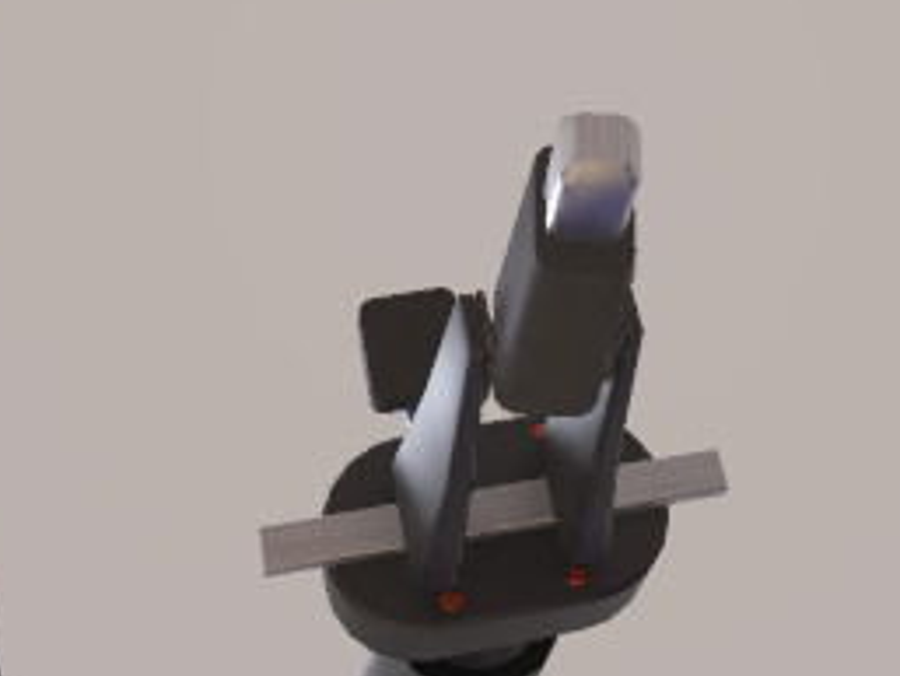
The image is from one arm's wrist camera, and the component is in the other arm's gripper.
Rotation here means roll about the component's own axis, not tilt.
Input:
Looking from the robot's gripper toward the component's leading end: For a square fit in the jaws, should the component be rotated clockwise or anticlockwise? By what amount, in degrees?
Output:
12° clockwise
